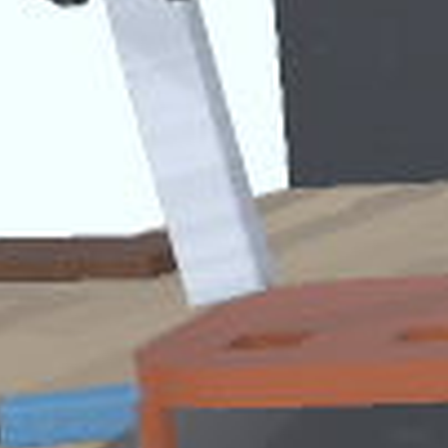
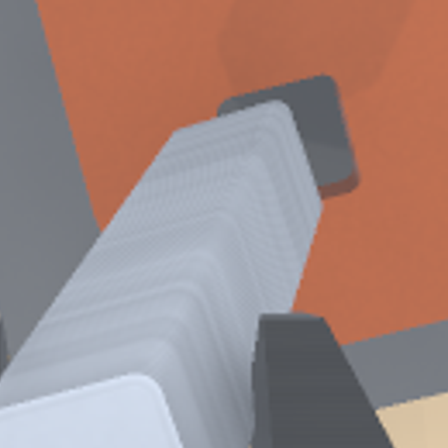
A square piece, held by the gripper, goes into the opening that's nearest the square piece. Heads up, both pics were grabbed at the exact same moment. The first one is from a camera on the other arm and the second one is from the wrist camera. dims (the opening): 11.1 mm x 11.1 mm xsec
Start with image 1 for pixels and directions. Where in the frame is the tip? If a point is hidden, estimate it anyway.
(234, 295)
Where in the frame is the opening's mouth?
(268, 340)
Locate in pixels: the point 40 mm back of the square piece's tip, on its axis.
(155, 13)
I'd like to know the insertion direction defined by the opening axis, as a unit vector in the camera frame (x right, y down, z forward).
[0.08, 0.99, 0.07]
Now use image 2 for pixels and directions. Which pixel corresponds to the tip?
(246, 172)
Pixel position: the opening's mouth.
(288, 145)
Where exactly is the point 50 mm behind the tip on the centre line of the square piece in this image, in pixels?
(133, 402)
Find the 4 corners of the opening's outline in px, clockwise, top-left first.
(213, 101), (335, 71), (363, 189), (243, 219)
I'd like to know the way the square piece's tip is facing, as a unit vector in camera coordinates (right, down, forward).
[0.19, -0.23, 0.95]
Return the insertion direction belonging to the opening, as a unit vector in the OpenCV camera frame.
[0.00, -0.18, 0.98]
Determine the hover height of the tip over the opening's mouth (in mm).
6.4 mm
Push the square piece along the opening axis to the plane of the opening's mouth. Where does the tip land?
(242, 157)
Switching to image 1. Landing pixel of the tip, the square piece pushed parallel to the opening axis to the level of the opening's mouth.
(239, 341)
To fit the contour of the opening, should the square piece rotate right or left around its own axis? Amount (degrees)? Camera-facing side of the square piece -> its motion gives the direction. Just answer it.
left, 5°
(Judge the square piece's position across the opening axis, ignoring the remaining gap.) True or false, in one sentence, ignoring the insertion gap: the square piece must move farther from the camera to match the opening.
False, it must not move farther from the camera.
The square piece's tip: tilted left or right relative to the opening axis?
right
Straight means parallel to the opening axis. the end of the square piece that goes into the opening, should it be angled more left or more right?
left
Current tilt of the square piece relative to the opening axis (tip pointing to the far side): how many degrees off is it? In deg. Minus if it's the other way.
-3
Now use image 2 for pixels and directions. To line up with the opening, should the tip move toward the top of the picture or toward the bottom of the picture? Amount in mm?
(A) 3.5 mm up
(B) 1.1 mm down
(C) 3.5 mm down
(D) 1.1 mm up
D
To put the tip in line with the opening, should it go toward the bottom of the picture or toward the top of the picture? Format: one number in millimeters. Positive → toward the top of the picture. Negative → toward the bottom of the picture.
1.1
